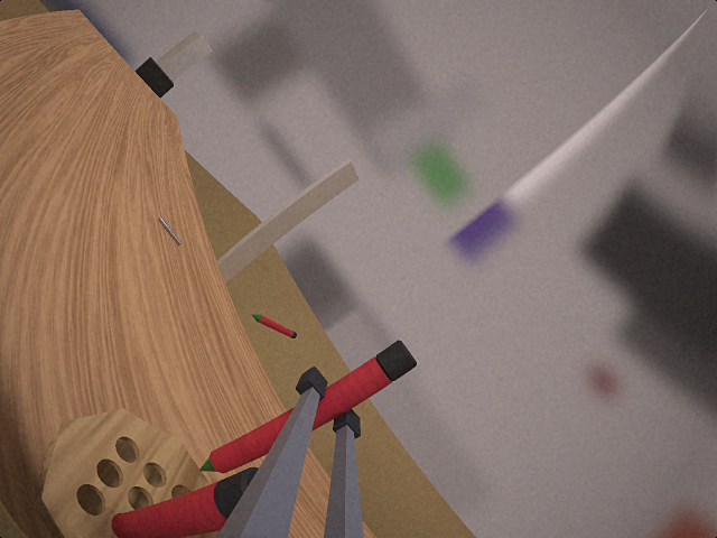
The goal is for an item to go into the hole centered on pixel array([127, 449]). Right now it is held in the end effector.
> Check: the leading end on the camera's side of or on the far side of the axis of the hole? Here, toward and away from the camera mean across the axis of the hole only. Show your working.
Leading end at (200, 470), hole at (127, 449)
Gap along the axis ≈ 8.8 mm
Pushed straight in, it lands at (192, 473)
Its miss has a component of 41.6 px away from the camera
Scale that way ≈ 1.41 px/mm
Offset = 41.6 / 1.41 = 29.5 mm
Answer: Far side
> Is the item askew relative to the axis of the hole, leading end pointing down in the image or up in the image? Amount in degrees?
Up, 1°
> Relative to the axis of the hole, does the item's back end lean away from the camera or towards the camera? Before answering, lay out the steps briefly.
If it were straight, the item would be seen about 40° from end-on
It's seen about 43° from end-on
Its back end leans 43 - 40 = 3° away from the camera, so its leading end points towards the camera
Answer: Away
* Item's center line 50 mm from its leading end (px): (265, 439)
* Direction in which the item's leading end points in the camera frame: [-0.82, 0.57, -0.04]
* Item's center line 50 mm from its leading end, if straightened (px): (261, 439)
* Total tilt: 3°
